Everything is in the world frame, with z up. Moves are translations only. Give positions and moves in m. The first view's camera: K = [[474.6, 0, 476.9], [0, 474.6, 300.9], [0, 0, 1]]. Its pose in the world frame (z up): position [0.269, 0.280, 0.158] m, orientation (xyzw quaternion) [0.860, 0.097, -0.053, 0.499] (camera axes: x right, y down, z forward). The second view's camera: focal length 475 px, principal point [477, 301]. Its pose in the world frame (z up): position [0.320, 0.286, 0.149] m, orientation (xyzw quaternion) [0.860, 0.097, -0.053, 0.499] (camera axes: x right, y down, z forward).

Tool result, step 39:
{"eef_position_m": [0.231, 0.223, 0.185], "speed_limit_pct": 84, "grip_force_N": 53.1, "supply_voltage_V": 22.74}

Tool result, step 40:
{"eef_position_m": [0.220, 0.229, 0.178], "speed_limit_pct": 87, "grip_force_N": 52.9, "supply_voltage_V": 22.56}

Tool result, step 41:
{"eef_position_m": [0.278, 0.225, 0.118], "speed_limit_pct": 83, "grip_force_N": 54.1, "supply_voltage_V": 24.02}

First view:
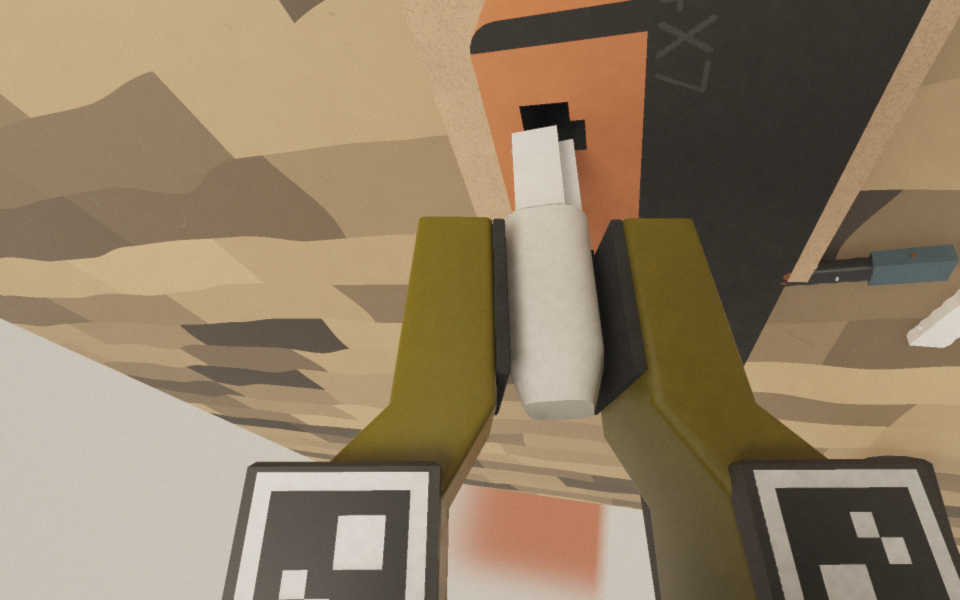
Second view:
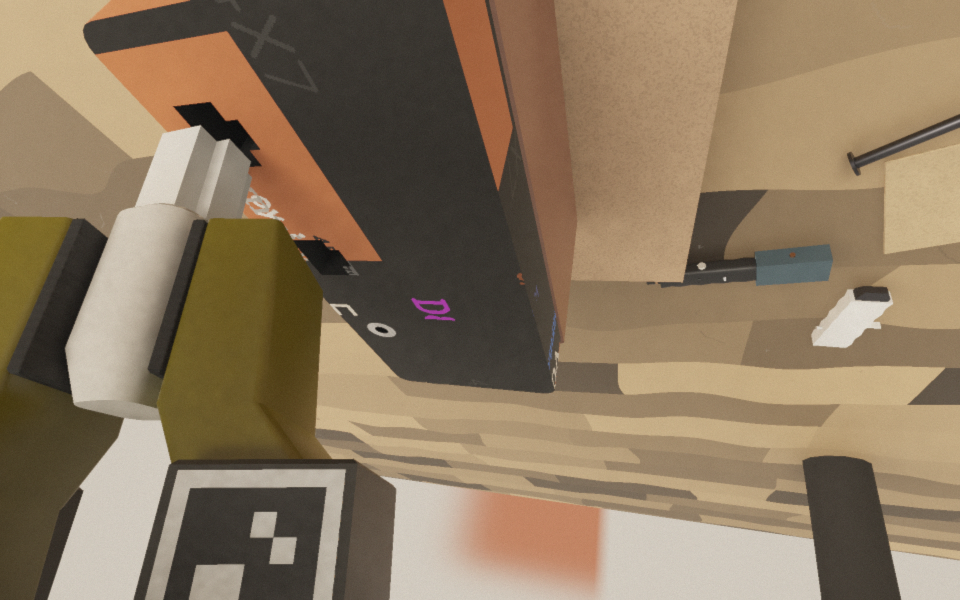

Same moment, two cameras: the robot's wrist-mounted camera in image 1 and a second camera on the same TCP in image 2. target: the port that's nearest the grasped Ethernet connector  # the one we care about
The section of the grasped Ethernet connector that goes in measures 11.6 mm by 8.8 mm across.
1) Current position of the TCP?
[0.278, 0.225, 0.118]
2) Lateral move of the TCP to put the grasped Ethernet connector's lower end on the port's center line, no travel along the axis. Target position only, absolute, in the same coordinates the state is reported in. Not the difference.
[0.279, 0.227, 0.118]
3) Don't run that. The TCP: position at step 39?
[0.231, 0.223, 0.185]
